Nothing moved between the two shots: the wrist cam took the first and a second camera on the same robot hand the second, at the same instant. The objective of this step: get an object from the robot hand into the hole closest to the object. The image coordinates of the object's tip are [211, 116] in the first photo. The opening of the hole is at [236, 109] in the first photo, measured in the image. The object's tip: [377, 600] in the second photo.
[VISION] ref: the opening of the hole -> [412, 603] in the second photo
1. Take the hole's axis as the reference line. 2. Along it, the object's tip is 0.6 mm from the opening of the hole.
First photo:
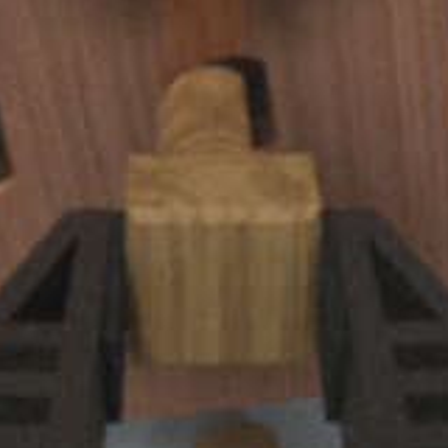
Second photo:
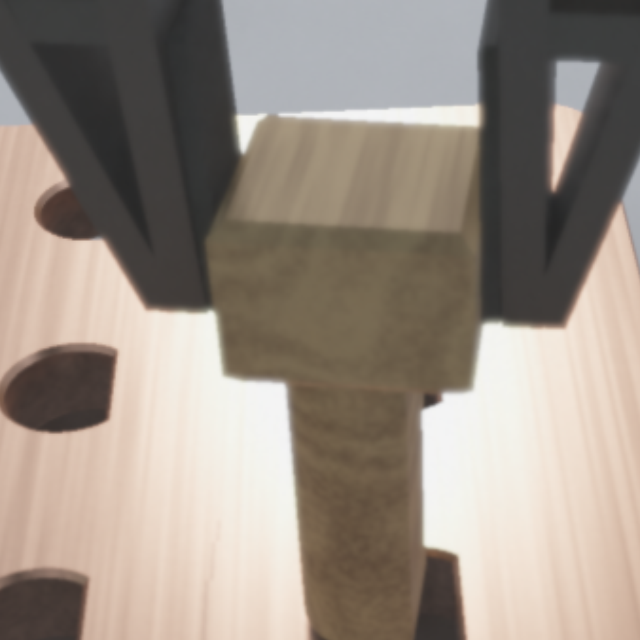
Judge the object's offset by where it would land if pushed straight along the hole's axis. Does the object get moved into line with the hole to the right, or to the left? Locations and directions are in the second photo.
right
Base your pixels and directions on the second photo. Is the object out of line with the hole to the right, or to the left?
left
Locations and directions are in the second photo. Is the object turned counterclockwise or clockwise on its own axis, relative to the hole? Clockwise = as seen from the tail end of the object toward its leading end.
Clockwise
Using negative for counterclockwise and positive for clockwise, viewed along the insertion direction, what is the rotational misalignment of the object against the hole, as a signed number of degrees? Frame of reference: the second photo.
+9°
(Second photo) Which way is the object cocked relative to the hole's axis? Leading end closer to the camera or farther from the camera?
Closer
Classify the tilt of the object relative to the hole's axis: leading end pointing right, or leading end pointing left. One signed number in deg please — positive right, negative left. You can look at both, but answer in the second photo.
-2
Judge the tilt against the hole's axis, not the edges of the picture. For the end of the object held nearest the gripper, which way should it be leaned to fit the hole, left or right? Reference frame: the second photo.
left
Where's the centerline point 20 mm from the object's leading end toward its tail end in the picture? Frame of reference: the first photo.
[217, 205]
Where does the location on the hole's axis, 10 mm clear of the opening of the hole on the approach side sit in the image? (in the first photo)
[239, 156]
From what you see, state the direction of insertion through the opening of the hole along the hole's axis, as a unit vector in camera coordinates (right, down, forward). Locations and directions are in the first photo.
[0.00, -0.43, 0.90]
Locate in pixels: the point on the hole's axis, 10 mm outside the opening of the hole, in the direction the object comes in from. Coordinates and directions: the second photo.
[407, 508]
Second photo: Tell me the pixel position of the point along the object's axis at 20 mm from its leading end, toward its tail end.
[367, 384]
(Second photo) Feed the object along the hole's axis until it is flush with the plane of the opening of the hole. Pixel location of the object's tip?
[377, 605]
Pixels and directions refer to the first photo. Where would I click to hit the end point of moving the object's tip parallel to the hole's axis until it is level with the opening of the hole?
[211, 113]
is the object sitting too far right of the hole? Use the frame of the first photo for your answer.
no
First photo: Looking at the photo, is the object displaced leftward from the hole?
Yes
